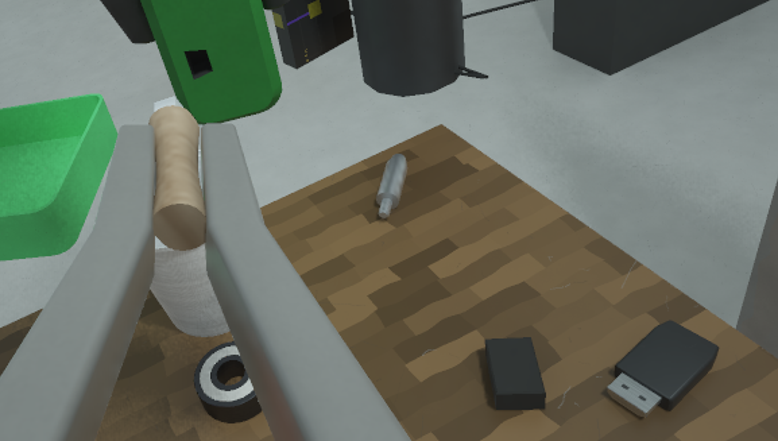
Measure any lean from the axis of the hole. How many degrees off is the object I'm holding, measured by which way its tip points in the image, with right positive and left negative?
-2°
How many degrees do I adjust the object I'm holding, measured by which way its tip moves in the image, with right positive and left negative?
2°
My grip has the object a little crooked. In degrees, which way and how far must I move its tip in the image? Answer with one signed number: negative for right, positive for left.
-2°
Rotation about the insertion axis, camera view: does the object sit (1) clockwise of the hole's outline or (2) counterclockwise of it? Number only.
2
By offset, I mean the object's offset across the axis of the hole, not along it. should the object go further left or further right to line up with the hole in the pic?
further right
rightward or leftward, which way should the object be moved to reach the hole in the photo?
rightward
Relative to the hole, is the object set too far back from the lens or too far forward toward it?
Too far forward toward the lens, 1.9 mm.
